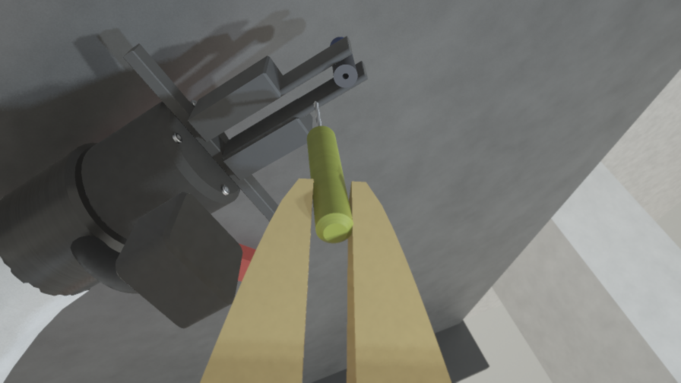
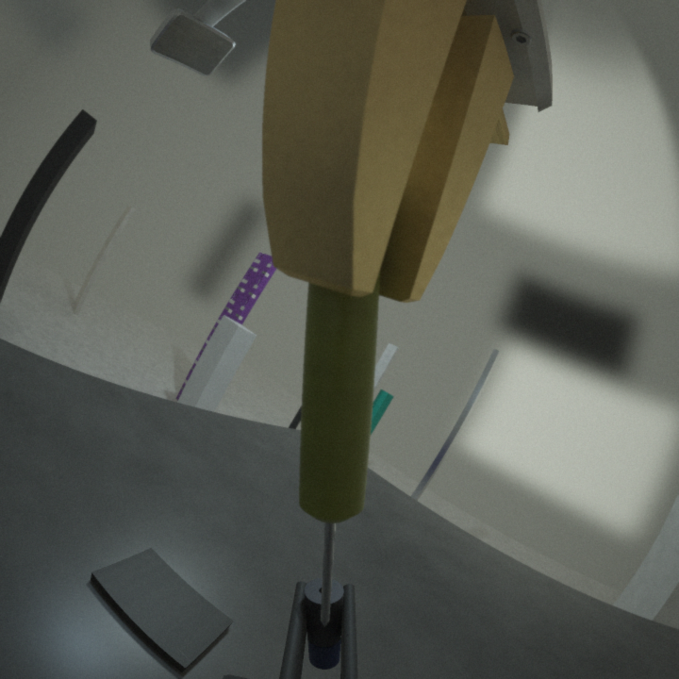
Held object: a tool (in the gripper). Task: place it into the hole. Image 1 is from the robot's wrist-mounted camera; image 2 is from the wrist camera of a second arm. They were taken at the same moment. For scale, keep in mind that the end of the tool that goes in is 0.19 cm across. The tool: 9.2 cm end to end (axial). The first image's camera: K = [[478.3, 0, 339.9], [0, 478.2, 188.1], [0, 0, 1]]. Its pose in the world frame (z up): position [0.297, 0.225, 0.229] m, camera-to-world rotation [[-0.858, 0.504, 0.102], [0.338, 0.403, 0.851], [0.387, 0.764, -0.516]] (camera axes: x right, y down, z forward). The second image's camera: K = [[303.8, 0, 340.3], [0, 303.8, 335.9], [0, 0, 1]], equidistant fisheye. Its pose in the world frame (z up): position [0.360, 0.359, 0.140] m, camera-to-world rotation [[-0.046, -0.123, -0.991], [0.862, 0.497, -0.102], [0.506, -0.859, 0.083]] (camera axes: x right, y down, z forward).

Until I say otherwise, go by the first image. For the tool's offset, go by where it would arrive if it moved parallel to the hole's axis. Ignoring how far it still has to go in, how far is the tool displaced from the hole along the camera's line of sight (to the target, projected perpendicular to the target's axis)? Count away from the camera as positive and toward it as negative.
+8.0 mm
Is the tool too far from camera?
Yes
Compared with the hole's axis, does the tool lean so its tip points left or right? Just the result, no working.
Left
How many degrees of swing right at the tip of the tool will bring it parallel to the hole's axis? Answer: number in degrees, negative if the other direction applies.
3
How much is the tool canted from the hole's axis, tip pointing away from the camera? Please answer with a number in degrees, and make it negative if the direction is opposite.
-1
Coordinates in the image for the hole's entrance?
(345, 76)
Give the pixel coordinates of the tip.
(315, 101)
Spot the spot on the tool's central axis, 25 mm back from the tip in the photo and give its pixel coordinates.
(319, 126)
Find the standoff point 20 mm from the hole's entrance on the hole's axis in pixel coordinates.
(348, 93)
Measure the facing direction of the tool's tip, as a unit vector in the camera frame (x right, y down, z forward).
[-0.10, -0.55, 0.83]
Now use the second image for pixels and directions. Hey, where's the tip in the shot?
(324, 626)
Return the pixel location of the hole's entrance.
(324, 590)
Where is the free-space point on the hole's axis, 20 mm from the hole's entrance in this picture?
(324, 538)
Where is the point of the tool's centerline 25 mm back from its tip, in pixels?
(328, 549)
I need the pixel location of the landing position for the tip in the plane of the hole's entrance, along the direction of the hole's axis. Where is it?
(324, 636)
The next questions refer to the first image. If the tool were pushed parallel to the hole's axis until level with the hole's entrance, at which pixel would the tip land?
(315, 96)
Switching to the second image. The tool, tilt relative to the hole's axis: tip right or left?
Left
